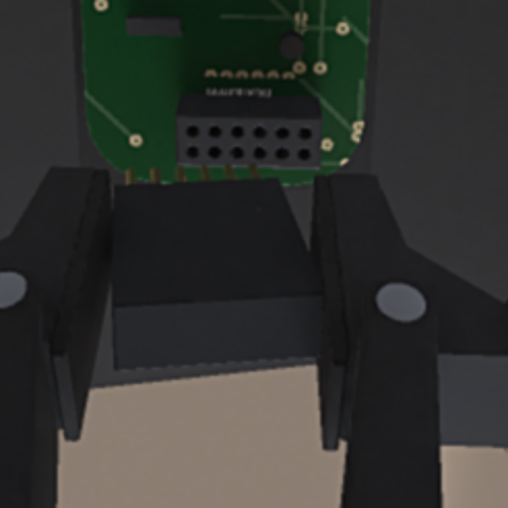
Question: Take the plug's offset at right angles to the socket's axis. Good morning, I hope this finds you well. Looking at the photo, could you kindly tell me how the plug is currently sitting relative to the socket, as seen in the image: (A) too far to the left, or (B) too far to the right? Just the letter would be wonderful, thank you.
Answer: A
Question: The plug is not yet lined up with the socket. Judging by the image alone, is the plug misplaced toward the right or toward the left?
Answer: Toward the left
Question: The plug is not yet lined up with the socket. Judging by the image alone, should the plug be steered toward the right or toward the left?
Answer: Toward the right
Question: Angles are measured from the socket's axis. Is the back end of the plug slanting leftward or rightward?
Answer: It slants rightward.
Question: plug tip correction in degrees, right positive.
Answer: 8.8
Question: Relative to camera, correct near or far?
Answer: Near
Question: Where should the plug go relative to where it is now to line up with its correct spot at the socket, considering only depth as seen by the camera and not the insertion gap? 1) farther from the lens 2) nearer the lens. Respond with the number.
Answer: 2
